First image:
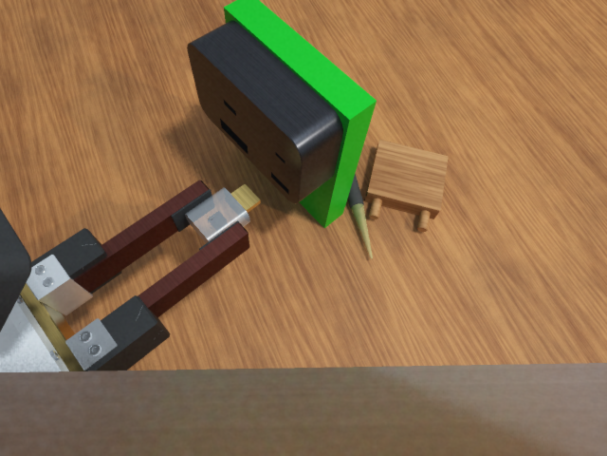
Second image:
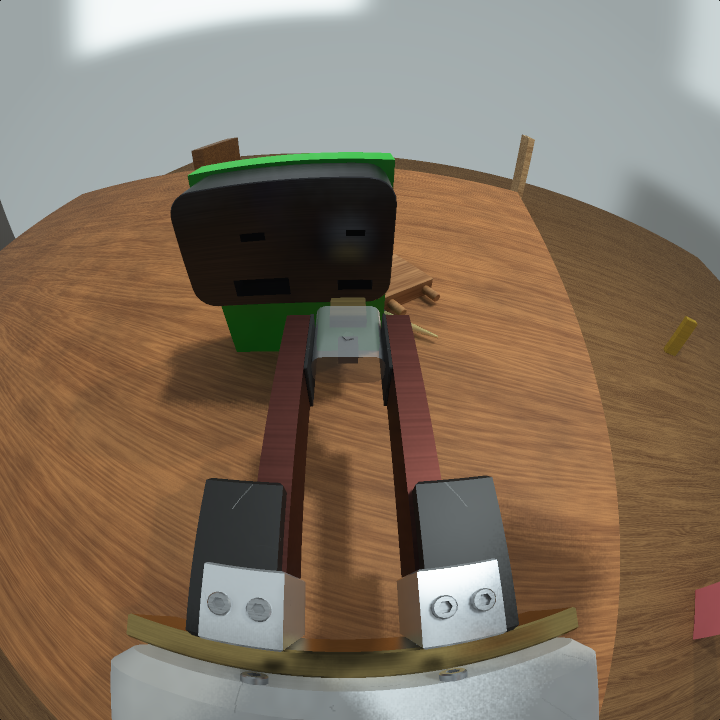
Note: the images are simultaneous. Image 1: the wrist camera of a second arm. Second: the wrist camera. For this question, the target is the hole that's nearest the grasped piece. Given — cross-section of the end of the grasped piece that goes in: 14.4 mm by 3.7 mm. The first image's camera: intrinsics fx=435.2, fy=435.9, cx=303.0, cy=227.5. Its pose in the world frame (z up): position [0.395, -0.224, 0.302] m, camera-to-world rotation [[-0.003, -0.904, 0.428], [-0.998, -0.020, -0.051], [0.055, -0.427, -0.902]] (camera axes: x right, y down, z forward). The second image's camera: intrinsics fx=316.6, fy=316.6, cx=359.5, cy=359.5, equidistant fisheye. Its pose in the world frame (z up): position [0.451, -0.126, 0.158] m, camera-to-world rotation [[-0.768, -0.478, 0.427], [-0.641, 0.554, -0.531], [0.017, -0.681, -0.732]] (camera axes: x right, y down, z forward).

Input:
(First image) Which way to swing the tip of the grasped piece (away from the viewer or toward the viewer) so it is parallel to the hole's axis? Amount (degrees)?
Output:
0.0 deg

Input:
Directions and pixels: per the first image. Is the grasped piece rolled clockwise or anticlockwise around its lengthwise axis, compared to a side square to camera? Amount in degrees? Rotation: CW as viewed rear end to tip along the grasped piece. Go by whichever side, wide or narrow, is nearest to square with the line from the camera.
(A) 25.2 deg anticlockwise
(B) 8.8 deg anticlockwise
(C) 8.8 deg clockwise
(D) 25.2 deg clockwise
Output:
A

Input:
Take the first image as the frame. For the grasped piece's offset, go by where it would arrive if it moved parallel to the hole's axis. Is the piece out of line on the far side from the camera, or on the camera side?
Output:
On the camera side, 2 mm.

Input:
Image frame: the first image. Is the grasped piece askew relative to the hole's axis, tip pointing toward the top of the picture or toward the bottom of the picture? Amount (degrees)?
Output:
0.0 deg

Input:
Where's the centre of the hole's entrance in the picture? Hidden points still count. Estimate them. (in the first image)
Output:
(279, 183)

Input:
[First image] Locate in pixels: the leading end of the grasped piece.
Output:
(252, 193)

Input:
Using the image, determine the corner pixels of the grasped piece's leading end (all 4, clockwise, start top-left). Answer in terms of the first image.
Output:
(245, 184), (260, 199), (260, 202), (245, 187)

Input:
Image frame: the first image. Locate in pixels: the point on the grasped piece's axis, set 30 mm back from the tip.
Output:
(211, 222)

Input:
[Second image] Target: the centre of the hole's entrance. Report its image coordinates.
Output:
(355, 284)

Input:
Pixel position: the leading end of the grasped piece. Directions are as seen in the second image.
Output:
(348, 301)

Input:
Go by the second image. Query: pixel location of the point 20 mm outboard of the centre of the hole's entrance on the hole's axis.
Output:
(355, 310)

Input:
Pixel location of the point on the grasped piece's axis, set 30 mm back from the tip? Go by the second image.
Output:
(348, 351)

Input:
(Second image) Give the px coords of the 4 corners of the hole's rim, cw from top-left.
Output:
(337, 279), (372, 279), (372, 289), (337, 289)

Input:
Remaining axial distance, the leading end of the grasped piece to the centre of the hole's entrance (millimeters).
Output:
18 mm

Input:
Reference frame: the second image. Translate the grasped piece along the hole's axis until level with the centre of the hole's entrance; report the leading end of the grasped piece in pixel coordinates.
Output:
(348, 278)

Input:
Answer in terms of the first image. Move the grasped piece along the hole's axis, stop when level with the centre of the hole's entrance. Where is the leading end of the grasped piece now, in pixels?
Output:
(276, 176)
